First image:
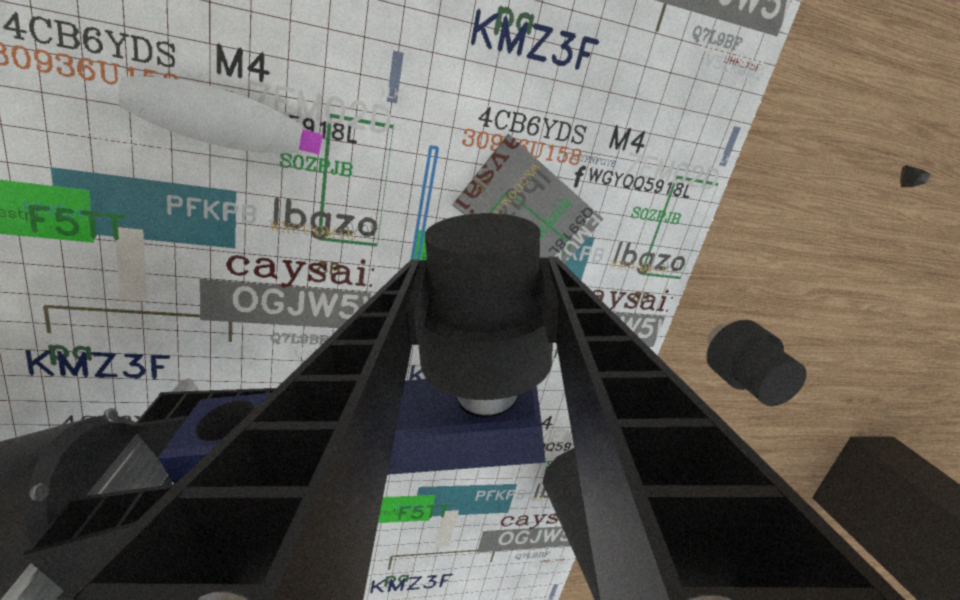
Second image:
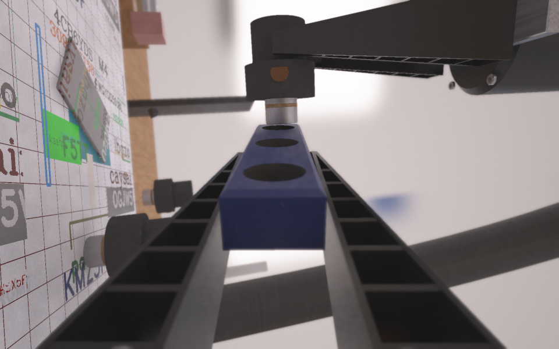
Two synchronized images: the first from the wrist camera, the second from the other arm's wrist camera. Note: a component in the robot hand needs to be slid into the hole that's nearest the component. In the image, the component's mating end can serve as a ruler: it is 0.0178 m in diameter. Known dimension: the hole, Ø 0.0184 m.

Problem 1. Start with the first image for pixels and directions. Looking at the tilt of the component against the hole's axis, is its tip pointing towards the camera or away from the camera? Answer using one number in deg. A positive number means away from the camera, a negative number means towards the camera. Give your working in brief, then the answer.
Tip at (487, 395)
50 mm back along its center line: (482, 237)
If it were straight, that would be at (462, 241)
The difference has a component of 1.6 px away from the camera
At about 1.55 px/mm, that's 1.6 / 1.55 = 1.0 mm
Its back end leans asin(1.0 / 50) = 1° that way, so its tip points towards the camera
Final answer: -1

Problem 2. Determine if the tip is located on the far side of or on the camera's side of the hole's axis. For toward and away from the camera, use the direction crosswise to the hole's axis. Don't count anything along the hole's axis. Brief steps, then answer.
The first image: tip at (487, 395), hole at (487, 396)
The second image: tip at (281, 123), hole at (278, 127)
Let g be the gap along the axis, d the offset away from the first image's camera, and s the offset to the right in the first image
s ≈ -0.1 mm
In the first image it looks 0.3 mm out along the axis: 0.76 g + 0.64 d = 0.3
In the second image it looks 2.0 mm across the axis (right is positive): -1.0 d - 0.09 s = 2.0
Solving: g = 2.1 mm, d = -2.0 mm
Final answer: Camera's side
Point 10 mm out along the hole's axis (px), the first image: (483, 370)
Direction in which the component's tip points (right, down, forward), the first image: [0.04, 0.89, 0.46]
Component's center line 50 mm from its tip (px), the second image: (277, 26)
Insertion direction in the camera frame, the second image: [0.02, 0.96, 0.29]
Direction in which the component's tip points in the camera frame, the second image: [0.05, 0.98, 0.19]
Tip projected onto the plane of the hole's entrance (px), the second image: (281, 127)
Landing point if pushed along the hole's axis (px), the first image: (487, 400)
